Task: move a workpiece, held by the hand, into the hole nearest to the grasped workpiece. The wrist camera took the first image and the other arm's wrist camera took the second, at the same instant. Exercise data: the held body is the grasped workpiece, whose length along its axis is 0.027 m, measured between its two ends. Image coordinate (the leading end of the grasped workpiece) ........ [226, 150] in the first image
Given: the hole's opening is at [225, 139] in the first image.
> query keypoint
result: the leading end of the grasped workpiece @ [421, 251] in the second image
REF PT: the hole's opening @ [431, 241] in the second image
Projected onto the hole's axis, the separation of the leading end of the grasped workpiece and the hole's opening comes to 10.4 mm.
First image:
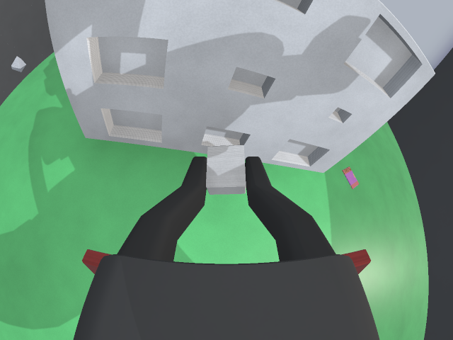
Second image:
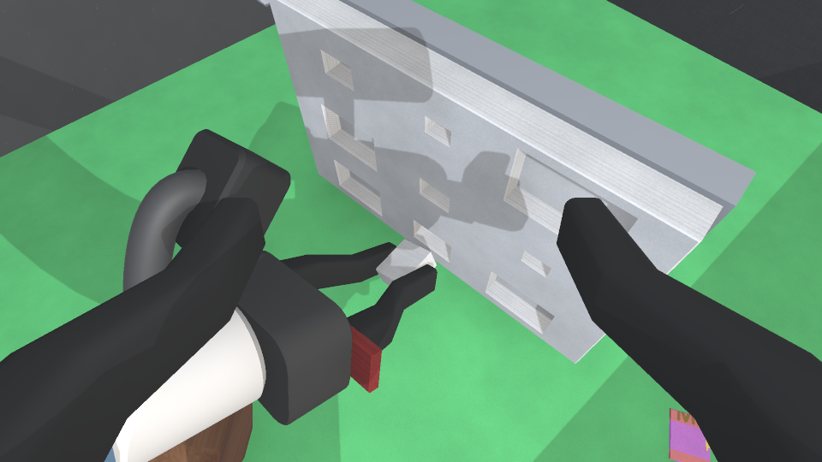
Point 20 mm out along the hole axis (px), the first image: [225, 165]
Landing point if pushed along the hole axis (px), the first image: [226, 137]
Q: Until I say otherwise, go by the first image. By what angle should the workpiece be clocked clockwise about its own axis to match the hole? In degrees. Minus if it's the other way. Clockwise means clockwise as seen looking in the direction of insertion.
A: 20.6
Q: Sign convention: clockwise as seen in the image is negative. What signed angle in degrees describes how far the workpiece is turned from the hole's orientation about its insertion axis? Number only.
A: 20.6
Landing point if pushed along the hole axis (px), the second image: [432, 239]
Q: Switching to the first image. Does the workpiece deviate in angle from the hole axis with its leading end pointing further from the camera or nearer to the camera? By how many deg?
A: Nearer, 2.5 degrees
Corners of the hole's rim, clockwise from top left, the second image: [413, 219], [451, 246], [449, 262], [413, 236]
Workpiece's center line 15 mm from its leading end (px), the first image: [226, 172]
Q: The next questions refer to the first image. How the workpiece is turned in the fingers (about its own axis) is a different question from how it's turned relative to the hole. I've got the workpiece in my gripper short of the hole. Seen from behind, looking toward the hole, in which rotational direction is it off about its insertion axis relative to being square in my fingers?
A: Counter-clockwise
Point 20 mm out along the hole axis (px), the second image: [410, 263]
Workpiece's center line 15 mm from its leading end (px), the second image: [404, 268]
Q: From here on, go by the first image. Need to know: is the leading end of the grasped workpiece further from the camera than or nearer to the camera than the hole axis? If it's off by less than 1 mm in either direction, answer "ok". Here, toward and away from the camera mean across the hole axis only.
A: Nearer
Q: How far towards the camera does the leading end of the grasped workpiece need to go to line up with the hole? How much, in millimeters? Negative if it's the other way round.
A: -2.0
